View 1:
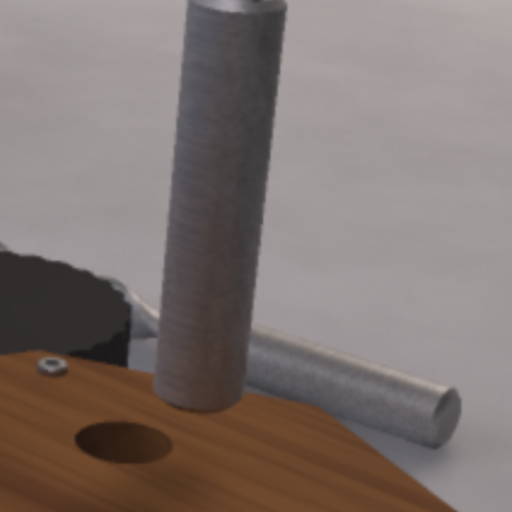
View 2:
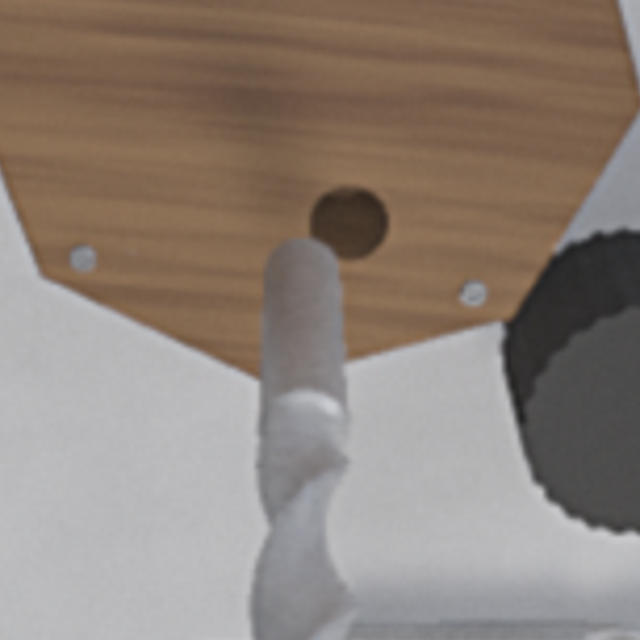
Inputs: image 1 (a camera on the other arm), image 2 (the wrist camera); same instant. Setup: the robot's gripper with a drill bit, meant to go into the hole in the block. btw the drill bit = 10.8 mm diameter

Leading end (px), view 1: (197, 398)
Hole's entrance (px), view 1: (123, 442)
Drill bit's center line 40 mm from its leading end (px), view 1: (230, 65)
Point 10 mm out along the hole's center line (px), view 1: (130, 366)
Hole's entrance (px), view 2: (349, 223)
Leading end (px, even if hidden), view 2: (301, 269)
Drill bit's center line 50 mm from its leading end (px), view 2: (303, 443)
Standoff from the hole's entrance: 7 mm
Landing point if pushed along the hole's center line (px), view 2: (301, 251)
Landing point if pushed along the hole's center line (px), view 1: (192, 448)
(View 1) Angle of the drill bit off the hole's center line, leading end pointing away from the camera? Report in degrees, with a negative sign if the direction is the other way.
0
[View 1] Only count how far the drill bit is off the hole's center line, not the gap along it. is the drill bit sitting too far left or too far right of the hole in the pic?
too far right
